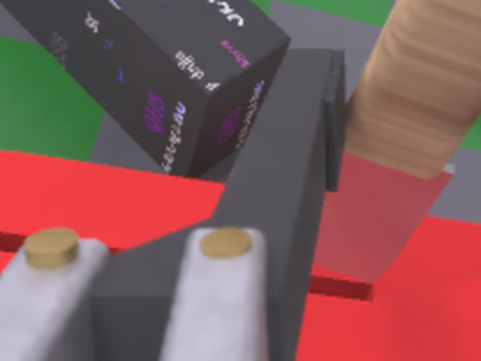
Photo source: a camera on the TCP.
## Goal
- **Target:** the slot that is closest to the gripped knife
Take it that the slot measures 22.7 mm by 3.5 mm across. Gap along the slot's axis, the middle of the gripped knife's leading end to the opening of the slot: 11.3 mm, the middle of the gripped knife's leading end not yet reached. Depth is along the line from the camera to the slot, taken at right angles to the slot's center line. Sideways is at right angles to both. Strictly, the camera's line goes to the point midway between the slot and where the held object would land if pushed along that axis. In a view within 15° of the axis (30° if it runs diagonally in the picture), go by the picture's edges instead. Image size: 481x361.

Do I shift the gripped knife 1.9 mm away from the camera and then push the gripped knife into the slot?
No. Twist the gripped knife 10.2 degrees counterclockwise, as seen from its back end. Then make that move, and slide it straight in.

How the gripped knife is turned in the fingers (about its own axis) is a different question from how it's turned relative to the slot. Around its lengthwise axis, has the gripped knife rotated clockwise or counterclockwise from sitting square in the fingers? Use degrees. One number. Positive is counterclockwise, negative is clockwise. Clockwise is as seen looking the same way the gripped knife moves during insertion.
-10.6

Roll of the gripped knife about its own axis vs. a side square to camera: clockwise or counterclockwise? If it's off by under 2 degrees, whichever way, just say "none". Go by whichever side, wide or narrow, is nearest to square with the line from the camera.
Counterclockwise

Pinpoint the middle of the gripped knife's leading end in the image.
(321, 265)

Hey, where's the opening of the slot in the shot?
(313, 284)

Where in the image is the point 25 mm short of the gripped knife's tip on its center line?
(360, 196)

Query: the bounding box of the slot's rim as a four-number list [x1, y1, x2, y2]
[250, 266, 373, 301]

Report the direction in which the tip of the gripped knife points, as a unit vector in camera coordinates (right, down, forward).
[-0.31, 0.61, 0.73]

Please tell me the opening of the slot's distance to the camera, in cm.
20.7 cm

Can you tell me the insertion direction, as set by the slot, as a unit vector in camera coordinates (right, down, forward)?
[-0.29, 0.61, 0.73]

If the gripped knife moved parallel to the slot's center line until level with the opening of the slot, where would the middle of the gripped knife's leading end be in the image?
(307, 292)
